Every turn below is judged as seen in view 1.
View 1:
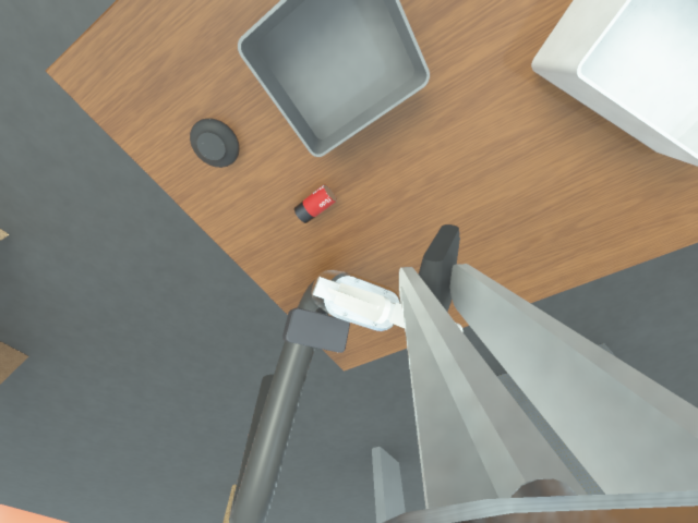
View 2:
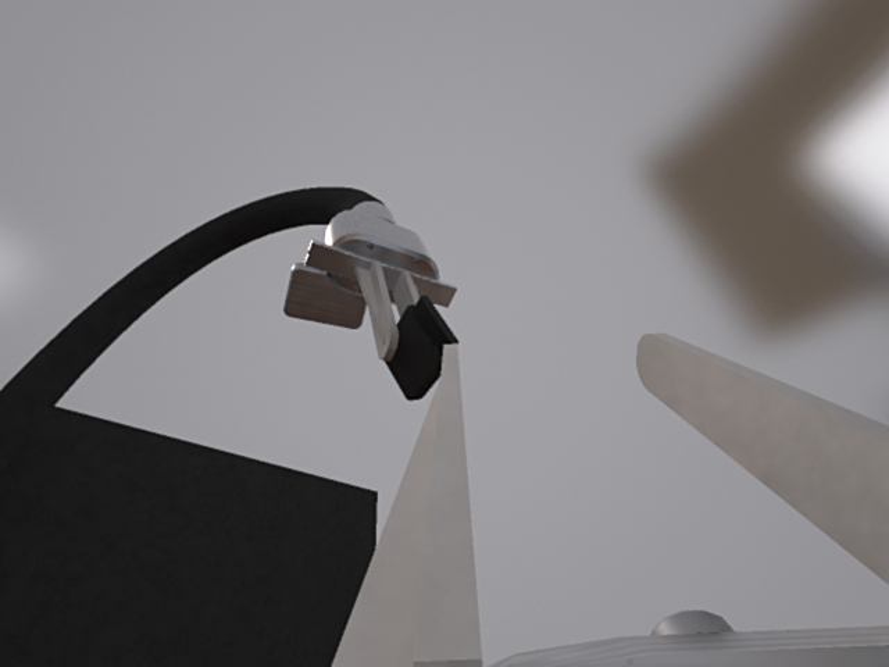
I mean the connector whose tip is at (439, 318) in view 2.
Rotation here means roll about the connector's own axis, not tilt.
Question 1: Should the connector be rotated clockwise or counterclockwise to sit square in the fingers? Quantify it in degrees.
counterclockwise, 28°
